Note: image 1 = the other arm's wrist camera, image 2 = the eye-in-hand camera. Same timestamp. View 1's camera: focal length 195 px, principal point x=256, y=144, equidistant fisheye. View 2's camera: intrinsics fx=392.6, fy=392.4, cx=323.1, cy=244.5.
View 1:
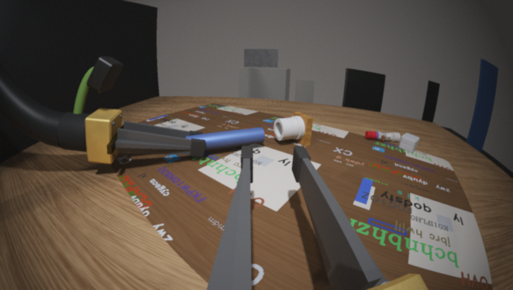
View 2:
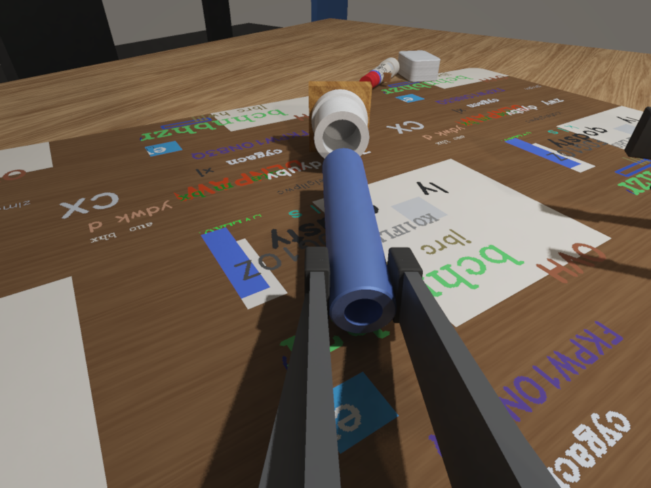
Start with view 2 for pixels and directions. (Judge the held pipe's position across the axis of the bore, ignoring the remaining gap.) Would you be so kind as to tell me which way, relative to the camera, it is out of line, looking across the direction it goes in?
Away from the camera
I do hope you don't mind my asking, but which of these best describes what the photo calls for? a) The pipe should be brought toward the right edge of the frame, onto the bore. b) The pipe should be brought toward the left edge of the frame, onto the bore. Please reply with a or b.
a
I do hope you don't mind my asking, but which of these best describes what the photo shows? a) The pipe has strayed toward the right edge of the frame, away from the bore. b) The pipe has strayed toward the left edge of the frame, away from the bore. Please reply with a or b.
b
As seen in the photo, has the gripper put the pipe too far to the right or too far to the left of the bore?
It has put it too far to the left.
